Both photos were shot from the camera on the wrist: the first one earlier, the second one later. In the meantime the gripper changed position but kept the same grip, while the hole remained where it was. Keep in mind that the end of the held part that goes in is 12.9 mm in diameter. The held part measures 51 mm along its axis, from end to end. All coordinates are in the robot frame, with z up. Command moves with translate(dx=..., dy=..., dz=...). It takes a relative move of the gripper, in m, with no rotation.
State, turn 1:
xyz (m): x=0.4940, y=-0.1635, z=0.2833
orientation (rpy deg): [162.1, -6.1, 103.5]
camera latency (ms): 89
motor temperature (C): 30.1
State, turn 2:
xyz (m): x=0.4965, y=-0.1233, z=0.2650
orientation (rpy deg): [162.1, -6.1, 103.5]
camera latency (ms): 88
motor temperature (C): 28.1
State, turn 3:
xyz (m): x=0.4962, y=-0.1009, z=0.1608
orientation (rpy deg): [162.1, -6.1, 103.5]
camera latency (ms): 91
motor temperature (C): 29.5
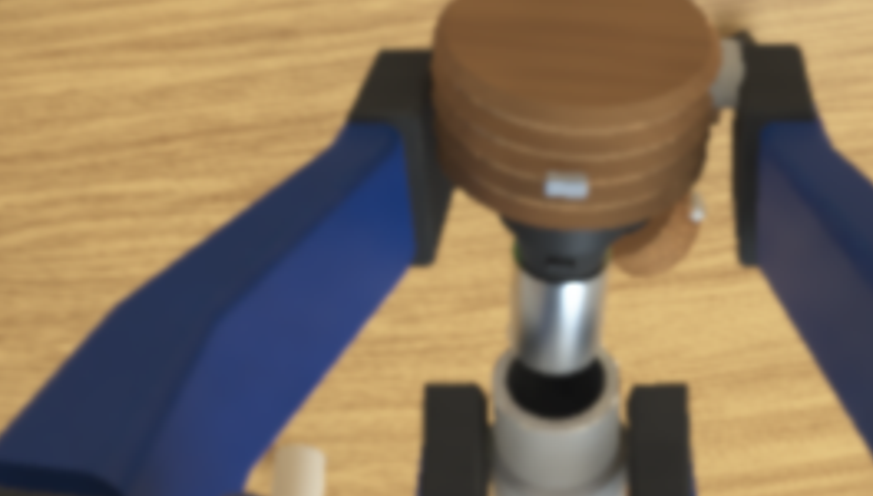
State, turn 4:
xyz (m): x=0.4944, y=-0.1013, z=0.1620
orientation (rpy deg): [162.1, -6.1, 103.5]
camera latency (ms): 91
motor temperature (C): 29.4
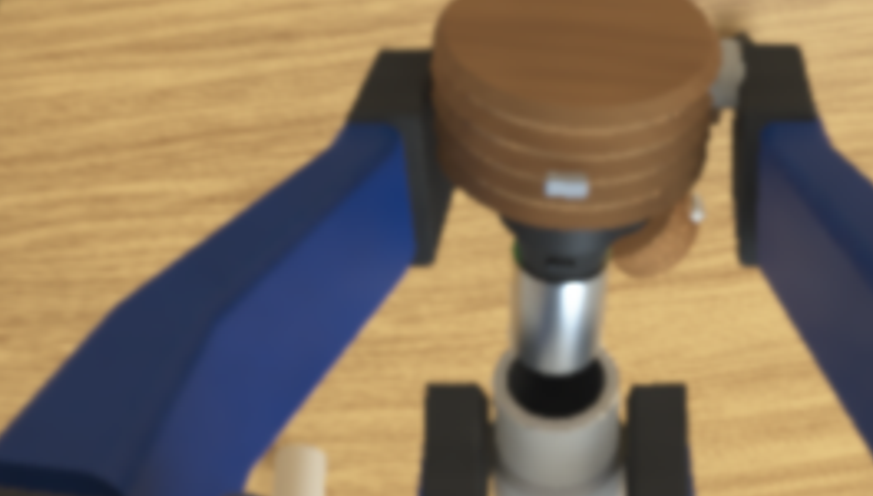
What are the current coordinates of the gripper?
x=0.4944, y=-0.1013, z=0.1620
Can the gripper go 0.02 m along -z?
translate(dx=0.0000, dy=0.0000, dz=-0.0200)
